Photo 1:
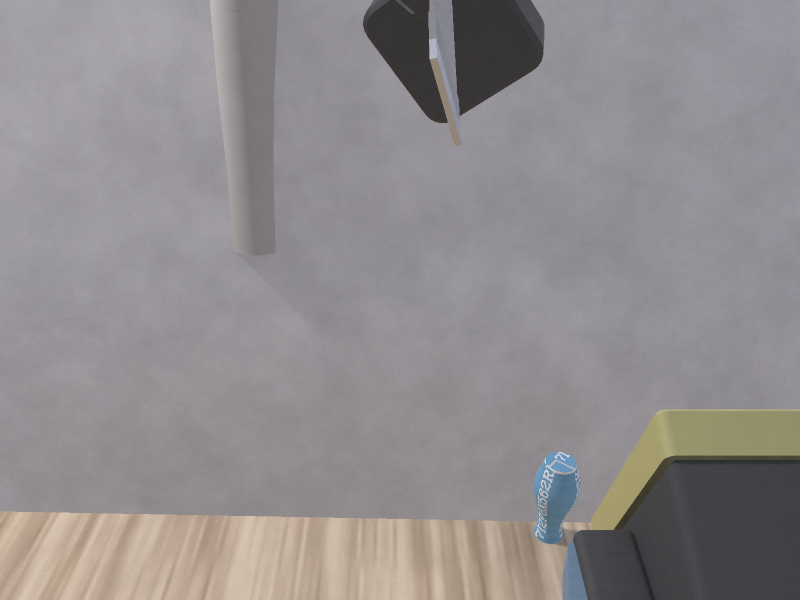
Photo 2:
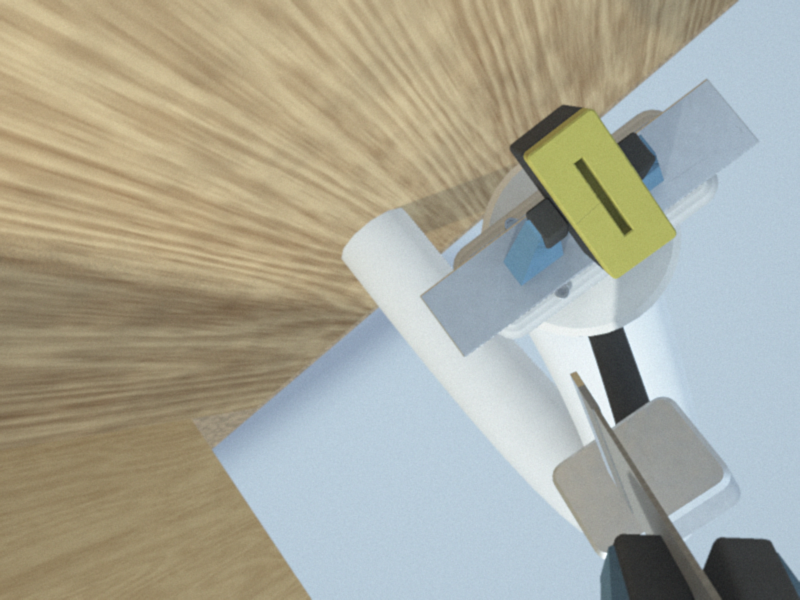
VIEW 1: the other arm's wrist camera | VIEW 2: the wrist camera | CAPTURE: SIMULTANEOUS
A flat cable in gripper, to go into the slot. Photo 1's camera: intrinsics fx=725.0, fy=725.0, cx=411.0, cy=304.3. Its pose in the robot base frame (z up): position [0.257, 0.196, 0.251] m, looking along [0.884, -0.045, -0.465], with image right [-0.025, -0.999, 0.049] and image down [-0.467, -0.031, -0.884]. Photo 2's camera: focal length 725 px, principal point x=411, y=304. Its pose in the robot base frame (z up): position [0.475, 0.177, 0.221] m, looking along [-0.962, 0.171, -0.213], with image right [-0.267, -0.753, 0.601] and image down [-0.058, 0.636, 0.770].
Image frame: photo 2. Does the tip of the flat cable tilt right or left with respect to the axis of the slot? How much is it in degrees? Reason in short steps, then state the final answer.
Tip at x=592, y=422
30 mm back along its center line: x=681, y=569
If it were straight, that would be at x=671, y=553
The difference has a component of 12.2 px right
At about 9.43 px/mm, that's 12.2 / 9.43 = 1.3 mm
Its rear end leans asin(1.3 / 30) = 2° that way, so its tip points left
Final answer: left, 2°
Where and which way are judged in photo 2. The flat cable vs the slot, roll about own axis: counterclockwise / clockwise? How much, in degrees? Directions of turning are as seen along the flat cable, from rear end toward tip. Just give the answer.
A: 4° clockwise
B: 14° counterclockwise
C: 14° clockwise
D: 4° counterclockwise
C
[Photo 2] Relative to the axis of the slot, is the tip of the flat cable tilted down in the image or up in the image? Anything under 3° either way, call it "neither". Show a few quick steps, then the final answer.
Tip at x=592, y=422
30 mm back along its center line: x=681, y=569
If it were straight, that would be at x=671, y=553
The difference has a component of 16.8 px down in the image
At about 8.17 px/mm, that's 16.8 / 8.17 = 2.1 mm
Its rear end leans asin(2.1 / 30) = 4° that way, so its tip points up in the image
Final answer: up
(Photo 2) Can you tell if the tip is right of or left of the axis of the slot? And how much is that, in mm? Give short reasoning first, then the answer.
Tip at x=592, y=422, slot at x=604, y=197
Gap along the axis ≈ 53.8 mm
Pushed straight in, it lands at x=523, y=308
Its miss has a component of 73.2 px left
Scale that way ≈ 4.73 px/mm
Offset = 73.2 / 4.73 = 15.5 mm
Final answer: left, 15.5 mm
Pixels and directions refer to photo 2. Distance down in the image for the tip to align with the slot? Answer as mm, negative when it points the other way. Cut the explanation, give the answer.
-23.9
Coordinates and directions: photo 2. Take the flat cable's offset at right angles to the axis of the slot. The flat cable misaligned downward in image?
Yes
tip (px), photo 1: x=446, y=104
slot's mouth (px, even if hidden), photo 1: x=686, y=472
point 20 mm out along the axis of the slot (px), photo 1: x=653, y=329
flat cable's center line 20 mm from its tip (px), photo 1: x=442, y=16
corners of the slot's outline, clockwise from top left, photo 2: x=574, y=163, x=582, y=157, x=633, y=229, x=624, y=235
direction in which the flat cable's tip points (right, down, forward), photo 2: [-0.08, -0.36, 0.93]
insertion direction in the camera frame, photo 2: [-0.04, -0.30, 0.95]
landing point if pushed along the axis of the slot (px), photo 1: x=460, y=438
